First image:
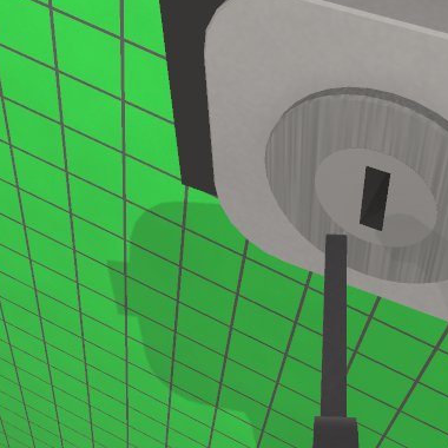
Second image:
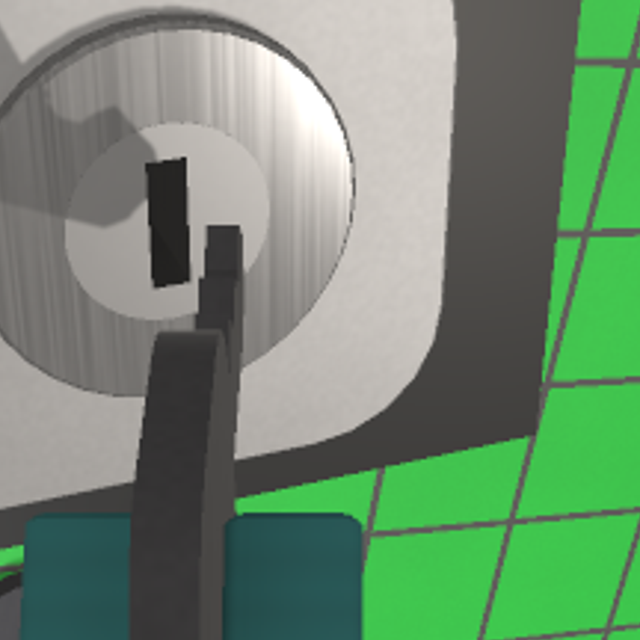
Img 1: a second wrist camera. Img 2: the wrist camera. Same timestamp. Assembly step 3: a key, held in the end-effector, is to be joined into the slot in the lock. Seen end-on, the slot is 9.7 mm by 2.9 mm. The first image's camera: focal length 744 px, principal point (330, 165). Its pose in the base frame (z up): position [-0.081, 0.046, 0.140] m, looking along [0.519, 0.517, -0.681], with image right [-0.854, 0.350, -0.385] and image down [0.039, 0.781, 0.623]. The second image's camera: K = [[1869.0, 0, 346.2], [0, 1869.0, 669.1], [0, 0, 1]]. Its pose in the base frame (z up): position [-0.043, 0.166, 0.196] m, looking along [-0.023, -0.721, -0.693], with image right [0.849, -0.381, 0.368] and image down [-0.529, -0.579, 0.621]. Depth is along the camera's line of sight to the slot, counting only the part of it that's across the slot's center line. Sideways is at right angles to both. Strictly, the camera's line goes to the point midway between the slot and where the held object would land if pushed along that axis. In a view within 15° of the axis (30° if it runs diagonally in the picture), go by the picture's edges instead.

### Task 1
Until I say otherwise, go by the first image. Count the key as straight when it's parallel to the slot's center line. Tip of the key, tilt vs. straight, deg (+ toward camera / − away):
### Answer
-7°
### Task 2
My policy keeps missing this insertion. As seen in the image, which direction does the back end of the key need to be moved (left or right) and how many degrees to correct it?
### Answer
Left, 20 degrees
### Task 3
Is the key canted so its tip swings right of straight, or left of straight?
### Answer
Left
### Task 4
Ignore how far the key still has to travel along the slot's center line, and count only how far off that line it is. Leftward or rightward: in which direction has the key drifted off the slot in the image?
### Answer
Leftward
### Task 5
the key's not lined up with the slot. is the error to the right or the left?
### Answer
to the left
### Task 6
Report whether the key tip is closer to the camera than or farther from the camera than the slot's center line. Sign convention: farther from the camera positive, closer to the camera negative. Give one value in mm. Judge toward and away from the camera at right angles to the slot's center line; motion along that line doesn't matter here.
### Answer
1.6
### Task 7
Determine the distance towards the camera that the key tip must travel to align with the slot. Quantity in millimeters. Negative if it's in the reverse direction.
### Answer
1.6
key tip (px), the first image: (335, 242)
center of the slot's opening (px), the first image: (374, 199)
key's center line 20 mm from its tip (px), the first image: (332, 408)
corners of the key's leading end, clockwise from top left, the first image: (325, 233), (345, 234), (344, 250), (325, 250)
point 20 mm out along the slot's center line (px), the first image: (303, 335)
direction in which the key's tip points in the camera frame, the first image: [0.02, -0.67, 0.74]
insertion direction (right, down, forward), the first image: [0.38, -0.62, 0.68]
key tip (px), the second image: (226, 251)
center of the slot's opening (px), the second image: (168, 224)
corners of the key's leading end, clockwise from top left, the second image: (209, 234), (242, 234), (243, 269), (211, 269)
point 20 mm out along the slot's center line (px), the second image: (265, 370)
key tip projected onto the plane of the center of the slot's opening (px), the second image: (194, 205)
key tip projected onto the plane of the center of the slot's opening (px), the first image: (358, 200)
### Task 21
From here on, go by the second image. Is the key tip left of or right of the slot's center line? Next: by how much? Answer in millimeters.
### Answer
right, 2.2 mm
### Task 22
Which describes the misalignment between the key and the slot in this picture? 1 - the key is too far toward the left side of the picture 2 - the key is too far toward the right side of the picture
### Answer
2
